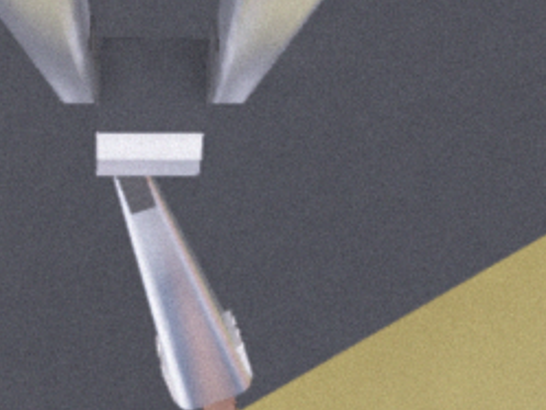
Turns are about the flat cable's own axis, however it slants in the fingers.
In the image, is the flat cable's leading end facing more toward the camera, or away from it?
Away
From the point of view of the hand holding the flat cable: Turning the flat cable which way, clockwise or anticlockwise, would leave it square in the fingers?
Clockwise
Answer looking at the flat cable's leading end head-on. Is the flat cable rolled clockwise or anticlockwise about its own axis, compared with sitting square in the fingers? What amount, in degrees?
6 degrees clockwise
